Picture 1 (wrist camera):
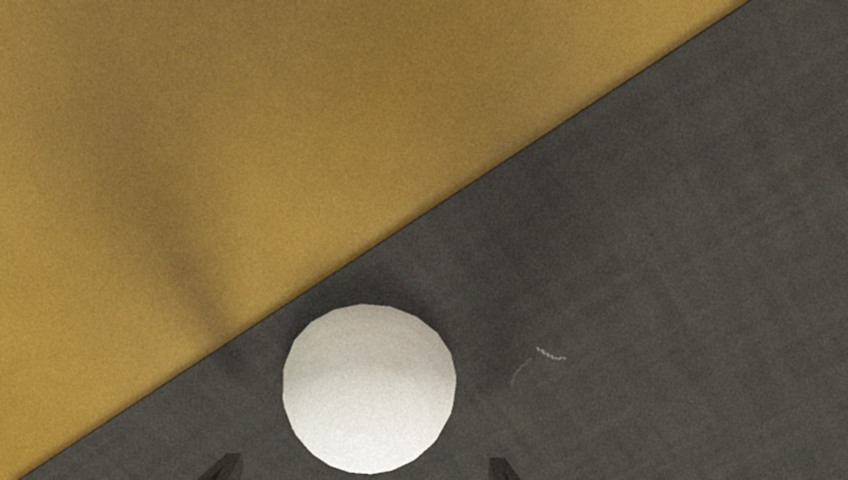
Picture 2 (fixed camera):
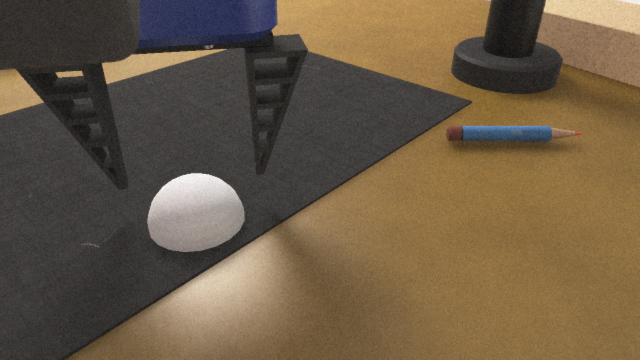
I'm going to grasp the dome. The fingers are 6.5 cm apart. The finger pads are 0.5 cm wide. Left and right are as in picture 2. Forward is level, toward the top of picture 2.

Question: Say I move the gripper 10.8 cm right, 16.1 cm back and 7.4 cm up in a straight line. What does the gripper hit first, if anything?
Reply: Nothing
